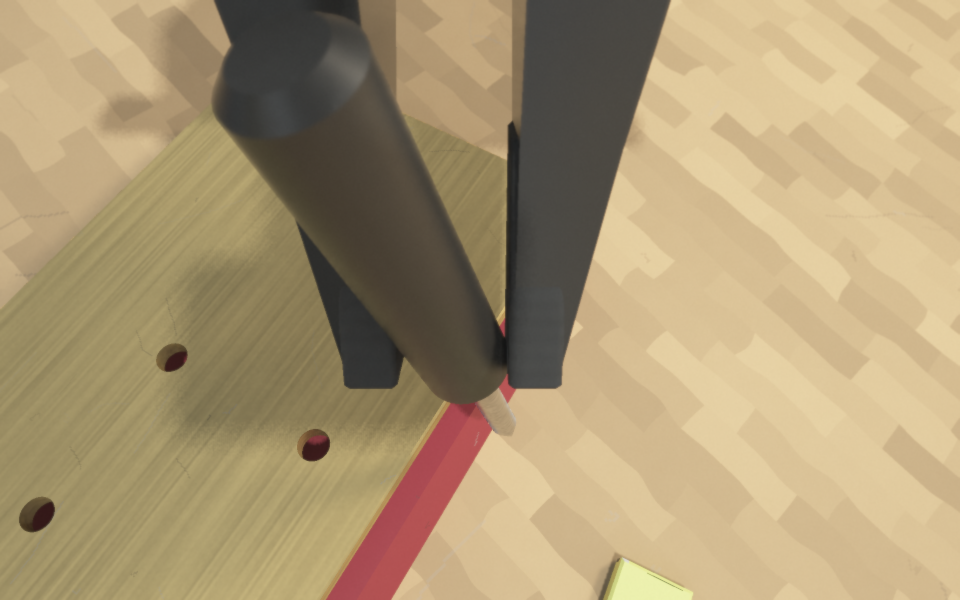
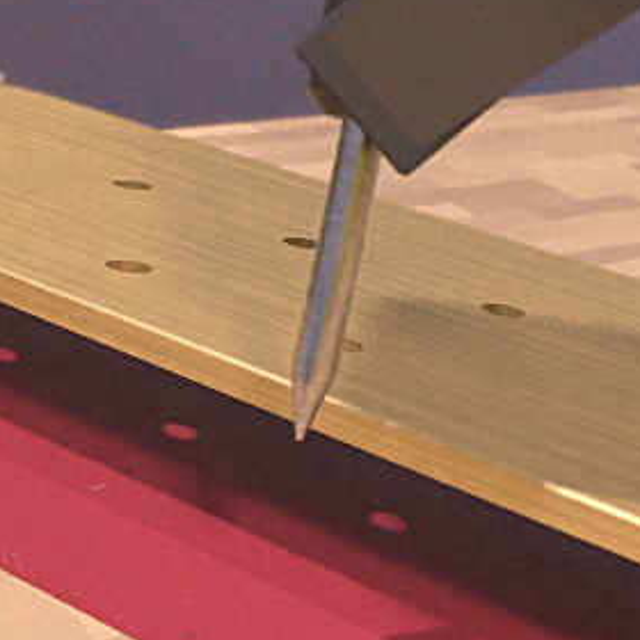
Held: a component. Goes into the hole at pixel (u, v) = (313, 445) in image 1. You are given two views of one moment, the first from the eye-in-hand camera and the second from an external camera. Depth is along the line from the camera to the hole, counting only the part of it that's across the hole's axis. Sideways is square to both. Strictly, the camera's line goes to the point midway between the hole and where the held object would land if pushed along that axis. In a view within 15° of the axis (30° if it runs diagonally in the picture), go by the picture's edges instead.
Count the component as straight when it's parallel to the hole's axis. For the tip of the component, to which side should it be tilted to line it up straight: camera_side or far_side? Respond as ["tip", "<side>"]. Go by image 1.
["tip", "far_side"]
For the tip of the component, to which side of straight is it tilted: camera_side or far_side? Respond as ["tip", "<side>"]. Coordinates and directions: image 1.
["tip", "camera_side"]
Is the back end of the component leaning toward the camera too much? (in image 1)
No
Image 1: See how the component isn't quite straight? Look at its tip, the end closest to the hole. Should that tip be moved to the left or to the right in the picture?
Left
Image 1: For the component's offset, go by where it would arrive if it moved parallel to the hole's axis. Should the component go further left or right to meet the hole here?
left
